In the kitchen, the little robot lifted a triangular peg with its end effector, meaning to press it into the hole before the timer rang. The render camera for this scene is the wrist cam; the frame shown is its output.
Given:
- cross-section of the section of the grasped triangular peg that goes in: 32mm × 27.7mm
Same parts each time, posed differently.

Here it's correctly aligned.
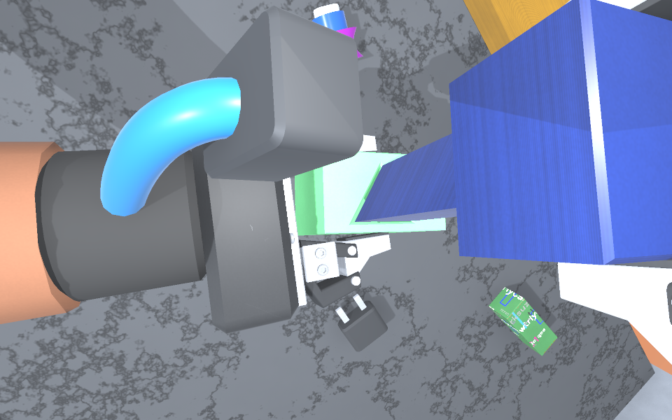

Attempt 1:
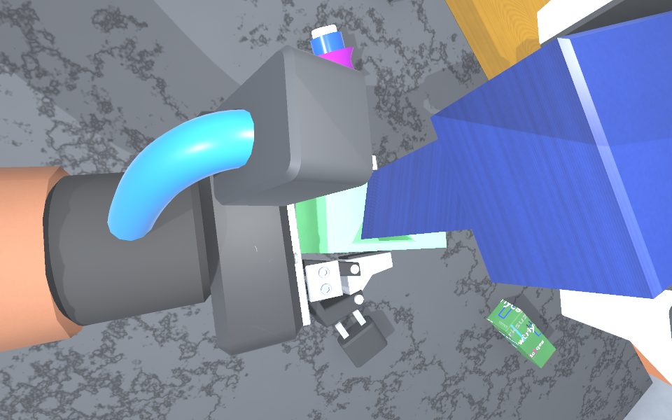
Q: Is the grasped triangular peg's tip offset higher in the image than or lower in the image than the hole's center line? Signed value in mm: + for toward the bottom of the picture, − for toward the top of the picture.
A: -5.9
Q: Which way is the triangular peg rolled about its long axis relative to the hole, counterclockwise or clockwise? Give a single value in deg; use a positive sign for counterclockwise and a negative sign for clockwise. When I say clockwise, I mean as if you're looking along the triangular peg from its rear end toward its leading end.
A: 19
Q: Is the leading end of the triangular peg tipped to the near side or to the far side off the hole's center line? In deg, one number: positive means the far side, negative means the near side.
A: 0
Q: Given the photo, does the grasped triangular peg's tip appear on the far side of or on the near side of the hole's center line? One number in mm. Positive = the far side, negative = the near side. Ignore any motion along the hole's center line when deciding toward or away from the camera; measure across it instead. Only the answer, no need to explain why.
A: -2.3
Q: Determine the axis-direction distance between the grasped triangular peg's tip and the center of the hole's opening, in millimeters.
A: 4.6

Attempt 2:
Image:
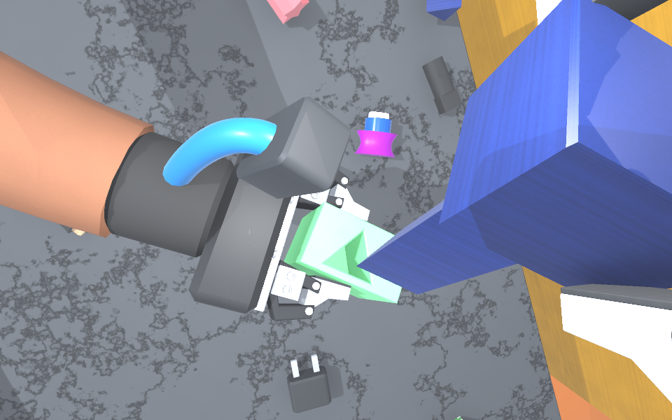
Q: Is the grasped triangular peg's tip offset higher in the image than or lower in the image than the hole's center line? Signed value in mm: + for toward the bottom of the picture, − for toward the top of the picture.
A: 4.3
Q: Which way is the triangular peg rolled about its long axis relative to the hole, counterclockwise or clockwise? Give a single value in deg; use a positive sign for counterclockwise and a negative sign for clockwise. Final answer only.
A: -2
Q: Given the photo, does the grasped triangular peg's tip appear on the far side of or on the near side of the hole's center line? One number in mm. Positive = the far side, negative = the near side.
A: -0.7
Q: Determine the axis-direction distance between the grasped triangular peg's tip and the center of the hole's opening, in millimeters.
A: 50.3

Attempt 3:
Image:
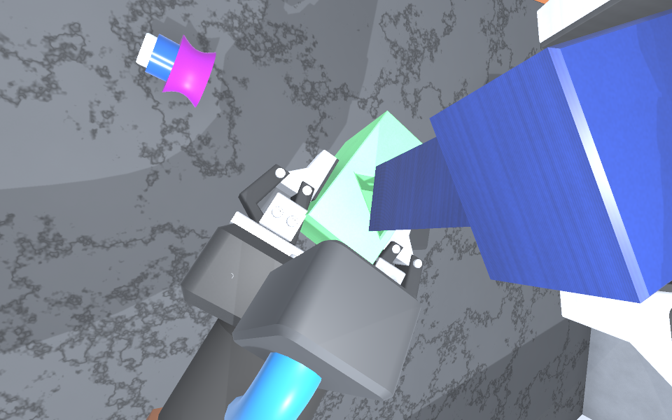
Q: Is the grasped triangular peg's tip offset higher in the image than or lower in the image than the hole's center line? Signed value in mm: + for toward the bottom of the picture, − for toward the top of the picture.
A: 2.1
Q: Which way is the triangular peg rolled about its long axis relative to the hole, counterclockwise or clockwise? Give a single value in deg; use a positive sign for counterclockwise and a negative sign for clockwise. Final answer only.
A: -30
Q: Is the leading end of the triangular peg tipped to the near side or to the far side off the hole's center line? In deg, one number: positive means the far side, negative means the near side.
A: 1
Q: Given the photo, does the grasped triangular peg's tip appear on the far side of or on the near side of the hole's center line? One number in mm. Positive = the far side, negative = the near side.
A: 1.8
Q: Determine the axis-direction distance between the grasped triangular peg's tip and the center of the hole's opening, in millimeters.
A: 0.4

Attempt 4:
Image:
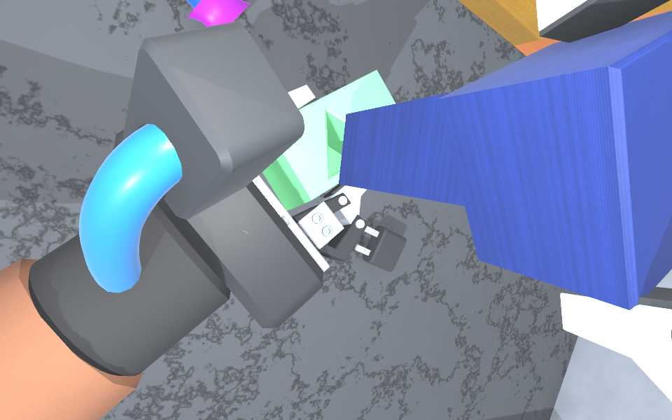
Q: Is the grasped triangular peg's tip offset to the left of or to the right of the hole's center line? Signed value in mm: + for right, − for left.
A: 3.3
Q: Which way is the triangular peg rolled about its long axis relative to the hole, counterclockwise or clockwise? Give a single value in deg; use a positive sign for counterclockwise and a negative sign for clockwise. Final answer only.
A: -4
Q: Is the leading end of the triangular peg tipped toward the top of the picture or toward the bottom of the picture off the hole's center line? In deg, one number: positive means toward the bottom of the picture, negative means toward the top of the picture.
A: -13
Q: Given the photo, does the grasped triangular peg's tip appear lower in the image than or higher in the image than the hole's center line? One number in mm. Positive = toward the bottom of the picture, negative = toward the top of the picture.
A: 5.6
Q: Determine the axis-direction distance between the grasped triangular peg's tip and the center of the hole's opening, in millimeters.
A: 7.9
